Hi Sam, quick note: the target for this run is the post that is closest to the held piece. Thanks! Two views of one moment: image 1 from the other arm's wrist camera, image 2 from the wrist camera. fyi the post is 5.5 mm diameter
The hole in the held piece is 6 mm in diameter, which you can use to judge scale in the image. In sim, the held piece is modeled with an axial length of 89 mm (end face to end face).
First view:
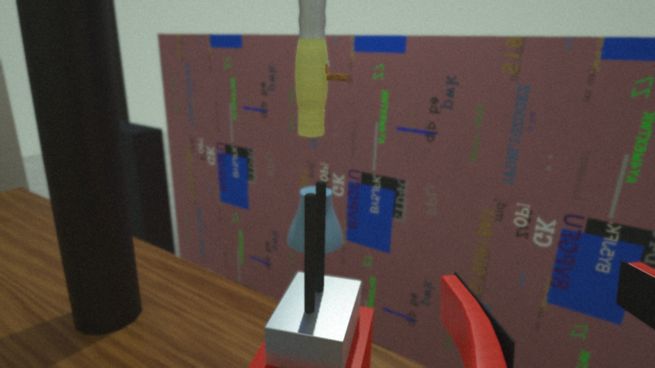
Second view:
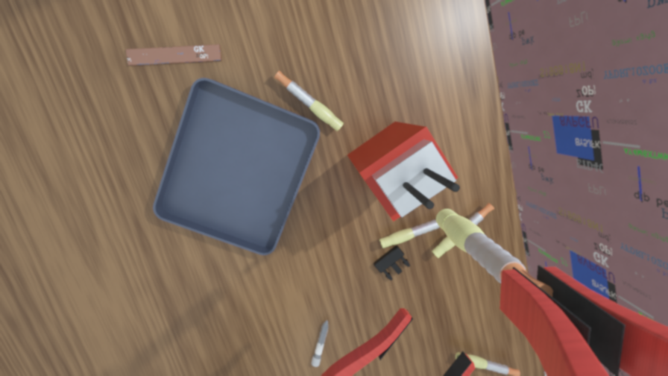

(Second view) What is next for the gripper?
It's lined up and straight, so slide it straight on.
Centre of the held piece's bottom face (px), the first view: [311, 134]
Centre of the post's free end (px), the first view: [310, 194]
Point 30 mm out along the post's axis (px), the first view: [311, 130]
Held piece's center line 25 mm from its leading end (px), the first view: [311, 76]
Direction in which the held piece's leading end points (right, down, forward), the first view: [-0.02, 0.95, 0.31]
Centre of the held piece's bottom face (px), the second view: [445, 218]
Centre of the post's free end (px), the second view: [430, 205]
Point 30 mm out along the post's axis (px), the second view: [446, 219]
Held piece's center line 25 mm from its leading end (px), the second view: [463, 233]
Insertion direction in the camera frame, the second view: [-0.06, -0.21, 0.98]
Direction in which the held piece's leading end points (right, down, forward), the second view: [-0.06, -0.21, 0.98]
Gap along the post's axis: 28.2 mm
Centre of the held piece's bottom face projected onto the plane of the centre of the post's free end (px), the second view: [430, 205]
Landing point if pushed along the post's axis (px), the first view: [310, 194]
